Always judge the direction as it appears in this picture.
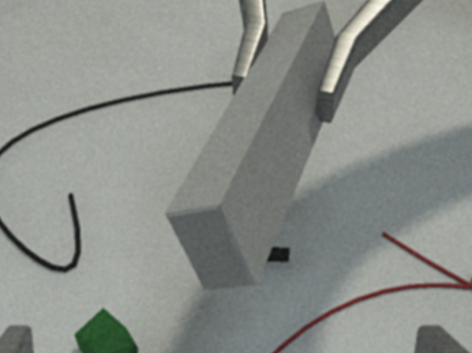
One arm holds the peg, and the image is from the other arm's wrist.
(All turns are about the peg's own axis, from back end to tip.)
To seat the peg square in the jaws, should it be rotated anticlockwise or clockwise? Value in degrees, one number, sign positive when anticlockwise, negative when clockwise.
-25
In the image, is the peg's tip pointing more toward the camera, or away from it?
toward
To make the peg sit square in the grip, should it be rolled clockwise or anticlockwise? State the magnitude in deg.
clockwise, 25°
